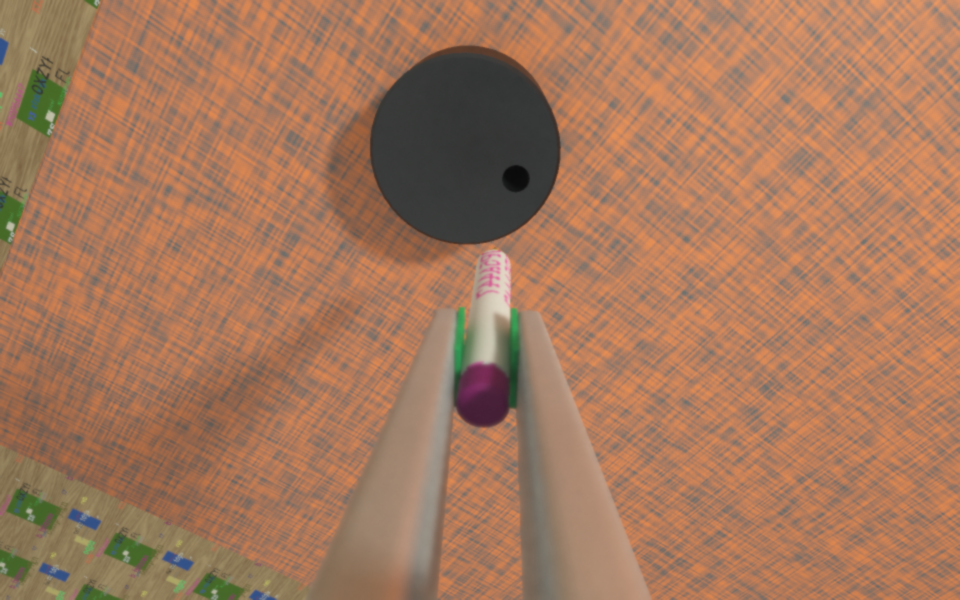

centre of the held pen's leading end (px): (494, 248)
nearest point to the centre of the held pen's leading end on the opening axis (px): (520, 215)
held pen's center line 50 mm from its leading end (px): (489, 316)
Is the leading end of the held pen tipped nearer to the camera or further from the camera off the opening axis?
further
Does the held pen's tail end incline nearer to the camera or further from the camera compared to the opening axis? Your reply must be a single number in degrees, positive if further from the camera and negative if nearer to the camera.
-3
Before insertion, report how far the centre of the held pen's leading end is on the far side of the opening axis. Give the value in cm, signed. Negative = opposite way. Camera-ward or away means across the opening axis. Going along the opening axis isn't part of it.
1.09
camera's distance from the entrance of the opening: 23.1 cm
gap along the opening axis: 4.35 cm
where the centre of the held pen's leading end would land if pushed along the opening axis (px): (495, 207)
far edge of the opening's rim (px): (516, 192)
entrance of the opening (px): (515, 178)
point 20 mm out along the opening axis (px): (517, 194)
